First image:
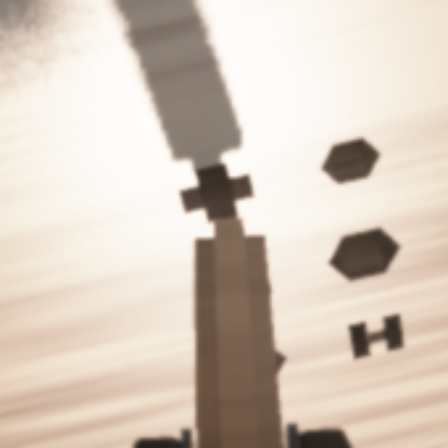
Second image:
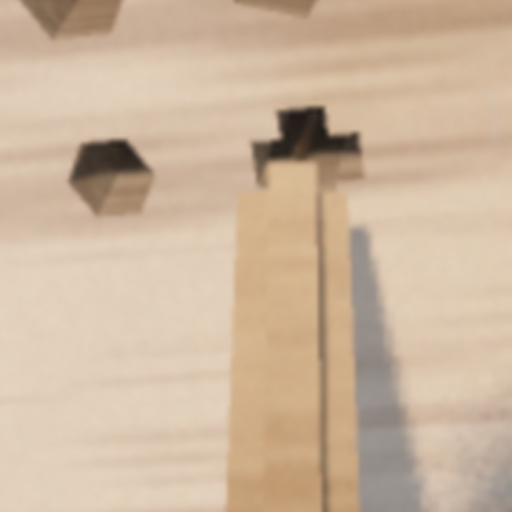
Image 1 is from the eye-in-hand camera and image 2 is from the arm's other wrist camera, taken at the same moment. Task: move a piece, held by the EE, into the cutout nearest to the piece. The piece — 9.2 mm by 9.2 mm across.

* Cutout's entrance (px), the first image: [216, 193]
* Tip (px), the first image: [230, 248]
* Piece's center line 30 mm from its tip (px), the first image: [237, 399]
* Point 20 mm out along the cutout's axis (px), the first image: [240, 299]
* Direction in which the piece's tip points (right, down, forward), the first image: [-0.02, -0.62, 0.78]
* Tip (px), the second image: [292, 210]
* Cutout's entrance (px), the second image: [307, 160]
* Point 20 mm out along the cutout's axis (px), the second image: [280, 258]
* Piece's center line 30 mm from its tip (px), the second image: [292, 447]
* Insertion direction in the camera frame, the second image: [0.12, -0.60, 0.79]
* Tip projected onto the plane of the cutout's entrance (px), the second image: [306, 160]
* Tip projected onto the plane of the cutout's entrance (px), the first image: [217, 193]

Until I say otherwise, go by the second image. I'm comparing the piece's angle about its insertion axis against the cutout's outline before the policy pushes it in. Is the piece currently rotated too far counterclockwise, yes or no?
No.

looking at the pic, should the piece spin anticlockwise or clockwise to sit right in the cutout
anticlockwise

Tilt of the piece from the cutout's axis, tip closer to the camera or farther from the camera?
Closer

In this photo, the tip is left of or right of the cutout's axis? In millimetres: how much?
Left, 0.1 mm

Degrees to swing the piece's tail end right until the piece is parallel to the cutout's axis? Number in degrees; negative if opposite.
-9

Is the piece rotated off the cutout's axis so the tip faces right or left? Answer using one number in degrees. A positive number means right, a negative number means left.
-9

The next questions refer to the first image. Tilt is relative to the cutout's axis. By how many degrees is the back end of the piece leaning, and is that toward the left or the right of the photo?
5°, toward the left.

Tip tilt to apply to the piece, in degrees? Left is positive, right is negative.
+5°
